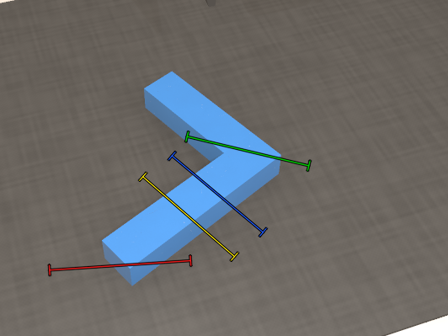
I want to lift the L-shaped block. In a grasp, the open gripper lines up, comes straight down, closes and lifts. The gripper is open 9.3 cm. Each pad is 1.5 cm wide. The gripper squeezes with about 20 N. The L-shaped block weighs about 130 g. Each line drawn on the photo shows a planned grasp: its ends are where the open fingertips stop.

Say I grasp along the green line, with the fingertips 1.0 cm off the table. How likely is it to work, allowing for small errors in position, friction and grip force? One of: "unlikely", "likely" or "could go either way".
unlikely
